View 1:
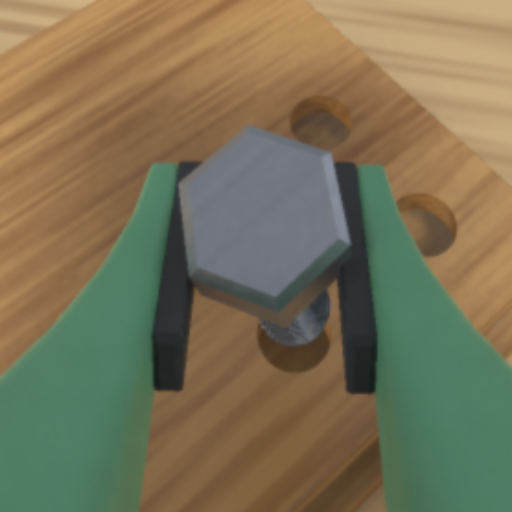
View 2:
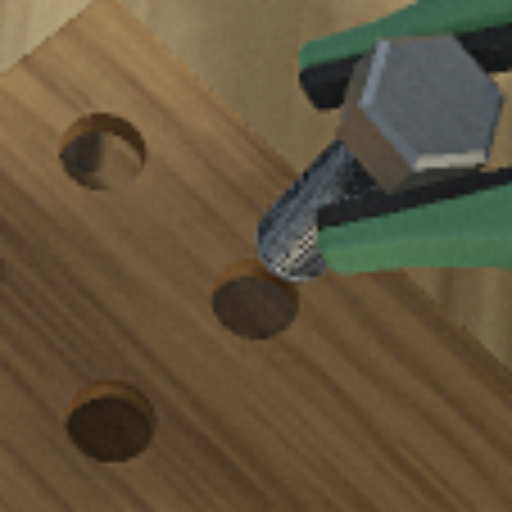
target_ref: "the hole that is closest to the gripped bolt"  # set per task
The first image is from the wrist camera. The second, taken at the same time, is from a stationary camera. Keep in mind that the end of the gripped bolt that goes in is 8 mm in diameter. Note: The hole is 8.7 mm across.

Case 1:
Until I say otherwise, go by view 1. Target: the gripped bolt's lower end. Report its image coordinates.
(294, 305)

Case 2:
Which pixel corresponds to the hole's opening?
(294, 333)

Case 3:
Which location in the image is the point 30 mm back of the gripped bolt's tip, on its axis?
(268, 230)

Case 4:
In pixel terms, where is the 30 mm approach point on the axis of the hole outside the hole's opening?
(298, 193)

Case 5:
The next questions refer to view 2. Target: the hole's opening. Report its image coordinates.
(255, 298)

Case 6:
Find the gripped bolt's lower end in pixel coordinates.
(292, 245)

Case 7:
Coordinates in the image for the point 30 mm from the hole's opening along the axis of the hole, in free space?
(288, 153)

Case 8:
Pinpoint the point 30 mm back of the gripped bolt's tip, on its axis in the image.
(412, 122)

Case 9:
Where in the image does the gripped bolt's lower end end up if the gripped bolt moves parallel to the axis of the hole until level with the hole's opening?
(279, 300)

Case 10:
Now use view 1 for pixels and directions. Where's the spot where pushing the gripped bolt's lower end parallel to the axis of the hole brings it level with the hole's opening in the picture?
(292, 354)

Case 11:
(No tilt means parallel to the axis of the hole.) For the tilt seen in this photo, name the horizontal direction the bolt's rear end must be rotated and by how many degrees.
Right, 4°

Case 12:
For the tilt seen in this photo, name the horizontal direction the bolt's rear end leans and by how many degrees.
Left, 4°

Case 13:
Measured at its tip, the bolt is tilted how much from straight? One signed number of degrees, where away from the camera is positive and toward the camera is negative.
+14°

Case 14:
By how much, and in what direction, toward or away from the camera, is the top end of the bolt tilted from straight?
14° toward the camera

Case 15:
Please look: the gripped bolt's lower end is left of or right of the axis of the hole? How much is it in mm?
left, 0.1 mm

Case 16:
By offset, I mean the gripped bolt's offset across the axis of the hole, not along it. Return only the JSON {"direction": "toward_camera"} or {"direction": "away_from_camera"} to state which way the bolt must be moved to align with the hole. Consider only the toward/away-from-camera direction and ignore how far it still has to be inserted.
{"direction": "away_from_camera"}

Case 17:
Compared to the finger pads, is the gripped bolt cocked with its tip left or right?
right
